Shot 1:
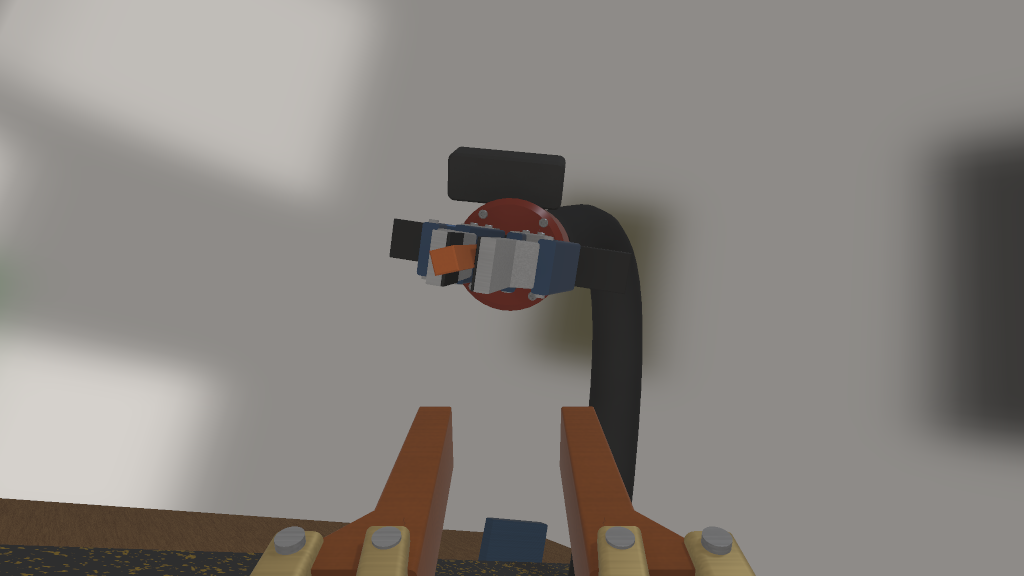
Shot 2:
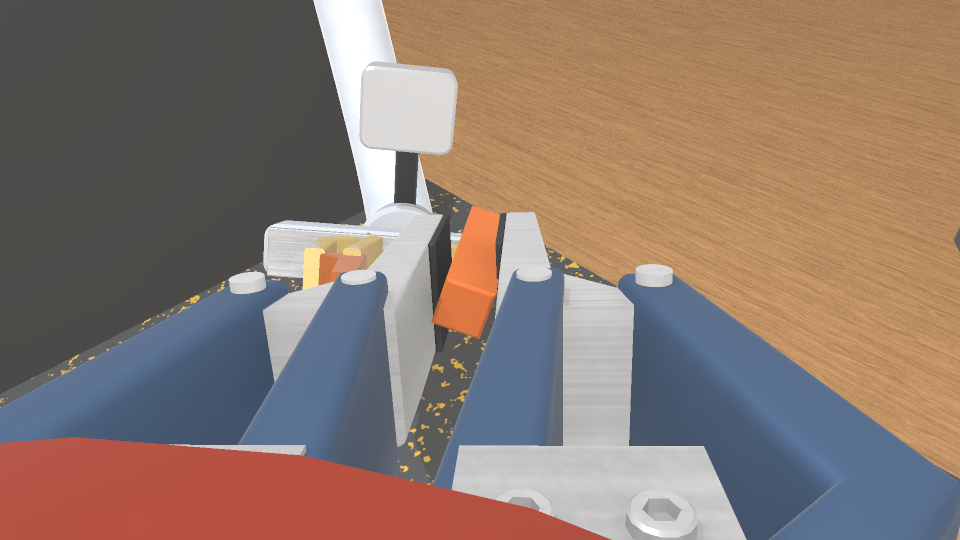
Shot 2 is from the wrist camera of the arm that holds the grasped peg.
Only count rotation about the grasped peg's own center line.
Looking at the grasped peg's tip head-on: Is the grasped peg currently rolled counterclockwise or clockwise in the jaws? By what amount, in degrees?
Counterclockwise, 21.3 degrees
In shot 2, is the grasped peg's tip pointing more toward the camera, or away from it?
Away
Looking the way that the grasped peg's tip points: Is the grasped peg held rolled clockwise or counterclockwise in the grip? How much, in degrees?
Clockwise, 21.3 degrees
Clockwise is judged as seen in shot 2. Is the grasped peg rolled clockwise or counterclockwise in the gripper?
Clockwise
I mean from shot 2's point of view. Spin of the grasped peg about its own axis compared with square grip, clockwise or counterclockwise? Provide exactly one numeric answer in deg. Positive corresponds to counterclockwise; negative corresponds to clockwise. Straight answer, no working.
-21.3
